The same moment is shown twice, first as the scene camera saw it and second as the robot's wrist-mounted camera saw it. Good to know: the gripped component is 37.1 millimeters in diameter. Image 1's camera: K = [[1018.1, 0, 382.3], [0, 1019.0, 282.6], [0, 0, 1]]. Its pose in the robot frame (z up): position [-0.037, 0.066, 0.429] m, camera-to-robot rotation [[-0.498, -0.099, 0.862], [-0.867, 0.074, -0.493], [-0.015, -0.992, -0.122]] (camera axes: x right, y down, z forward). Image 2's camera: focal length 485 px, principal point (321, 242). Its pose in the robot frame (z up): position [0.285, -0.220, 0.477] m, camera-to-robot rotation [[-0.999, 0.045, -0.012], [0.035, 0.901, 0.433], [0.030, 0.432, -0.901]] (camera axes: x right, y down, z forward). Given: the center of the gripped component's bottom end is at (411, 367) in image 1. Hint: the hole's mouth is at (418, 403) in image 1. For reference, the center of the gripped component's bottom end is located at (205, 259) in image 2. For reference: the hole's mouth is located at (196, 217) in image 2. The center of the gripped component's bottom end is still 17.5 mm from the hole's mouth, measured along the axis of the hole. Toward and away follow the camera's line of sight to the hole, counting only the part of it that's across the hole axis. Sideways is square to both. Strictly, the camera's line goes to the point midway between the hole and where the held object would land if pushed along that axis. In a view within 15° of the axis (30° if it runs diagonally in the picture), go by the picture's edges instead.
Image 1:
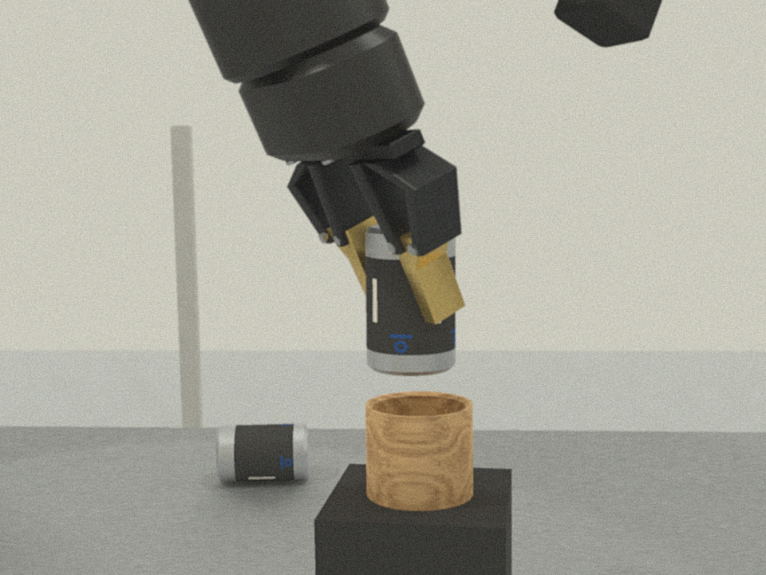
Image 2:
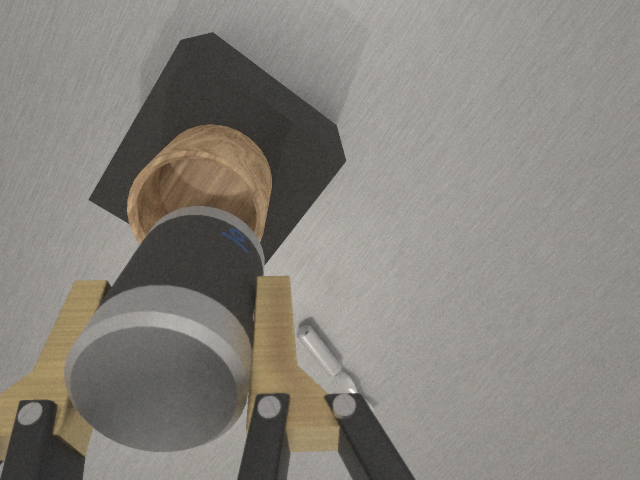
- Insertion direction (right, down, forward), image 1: [0.02, 0.99, 0.12]
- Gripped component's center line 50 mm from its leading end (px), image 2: (166, 364)
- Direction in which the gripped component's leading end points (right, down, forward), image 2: [-0.04, -0.43, 0.90]
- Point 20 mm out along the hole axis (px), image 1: (418, 357)

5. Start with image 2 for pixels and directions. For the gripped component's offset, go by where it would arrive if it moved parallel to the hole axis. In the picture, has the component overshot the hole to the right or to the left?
It has overshot to the right.

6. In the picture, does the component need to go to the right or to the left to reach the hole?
It needs to go to the left.
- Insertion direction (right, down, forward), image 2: [-0.03, -0.43, 0.90]
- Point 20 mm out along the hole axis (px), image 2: (183, 243)

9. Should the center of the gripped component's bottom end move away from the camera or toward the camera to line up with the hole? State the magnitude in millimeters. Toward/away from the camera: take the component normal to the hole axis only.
Toward, 3.4 mm

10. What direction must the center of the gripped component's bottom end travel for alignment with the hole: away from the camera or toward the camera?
Toward

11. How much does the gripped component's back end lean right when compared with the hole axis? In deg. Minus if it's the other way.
+1
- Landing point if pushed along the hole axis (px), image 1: (411, 408)
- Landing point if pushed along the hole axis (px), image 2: (214, 235)

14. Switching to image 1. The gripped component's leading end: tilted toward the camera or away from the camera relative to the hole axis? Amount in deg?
Away, 1 deg

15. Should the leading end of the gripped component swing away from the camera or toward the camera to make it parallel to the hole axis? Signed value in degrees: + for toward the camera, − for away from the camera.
+1
